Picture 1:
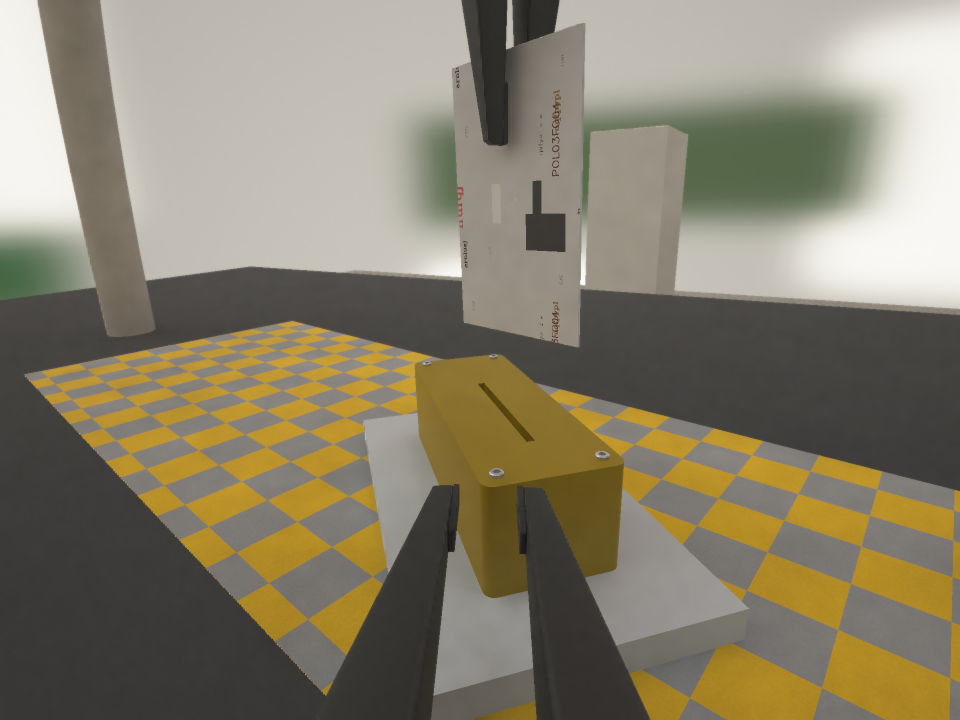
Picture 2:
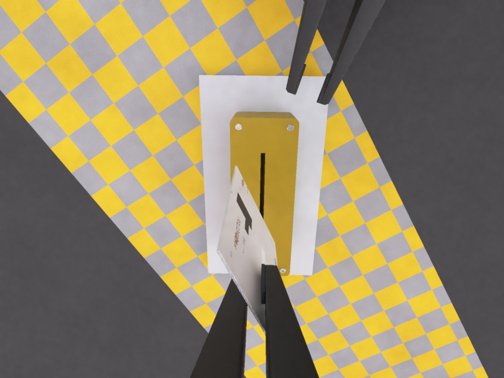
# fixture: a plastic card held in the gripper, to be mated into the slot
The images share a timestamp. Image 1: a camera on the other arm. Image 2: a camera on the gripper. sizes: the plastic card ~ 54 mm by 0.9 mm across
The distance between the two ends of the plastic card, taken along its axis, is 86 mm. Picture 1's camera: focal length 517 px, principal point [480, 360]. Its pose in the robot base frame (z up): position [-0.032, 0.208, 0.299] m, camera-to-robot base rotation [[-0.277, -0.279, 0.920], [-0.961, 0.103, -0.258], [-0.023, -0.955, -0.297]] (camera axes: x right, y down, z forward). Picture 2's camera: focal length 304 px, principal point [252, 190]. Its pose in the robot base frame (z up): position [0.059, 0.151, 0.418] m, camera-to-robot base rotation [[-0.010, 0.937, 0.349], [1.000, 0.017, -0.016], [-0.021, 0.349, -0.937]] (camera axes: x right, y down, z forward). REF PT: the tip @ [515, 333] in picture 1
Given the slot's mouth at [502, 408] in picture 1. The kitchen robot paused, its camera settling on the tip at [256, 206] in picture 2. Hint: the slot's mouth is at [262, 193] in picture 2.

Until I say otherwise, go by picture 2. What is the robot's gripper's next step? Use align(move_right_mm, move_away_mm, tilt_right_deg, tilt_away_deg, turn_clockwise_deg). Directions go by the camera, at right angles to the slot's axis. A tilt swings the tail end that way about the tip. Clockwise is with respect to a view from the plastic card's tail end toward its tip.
align(3.8, 3.3, -1, -1, 25)
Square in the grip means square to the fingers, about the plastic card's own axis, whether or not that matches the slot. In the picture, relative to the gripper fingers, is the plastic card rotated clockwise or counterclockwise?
It's rotated counterclockwise.
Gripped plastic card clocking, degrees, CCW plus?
+25.2°
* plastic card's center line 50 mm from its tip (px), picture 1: [512, 178]
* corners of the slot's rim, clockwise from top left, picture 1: [477, 383], [484, 383], [535, 440], [526, 441]
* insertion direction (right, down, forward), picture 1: [0.02, 0.95, 0.30]
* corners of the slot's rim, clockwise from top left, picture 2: [260, 153], [265, 153], [263, 231], [259, 231]
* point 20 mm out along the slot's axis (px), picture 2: [262, 205]
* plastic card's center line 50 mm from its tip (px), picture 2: [256, 254]
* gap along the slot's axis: 28.1 mm
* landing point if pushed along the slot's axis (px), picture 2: [256, 189]
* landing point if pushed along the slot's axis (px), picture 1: [515, 410]
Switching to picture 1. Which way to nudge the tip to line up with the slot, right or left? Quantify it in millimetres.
left, 4.7 mm
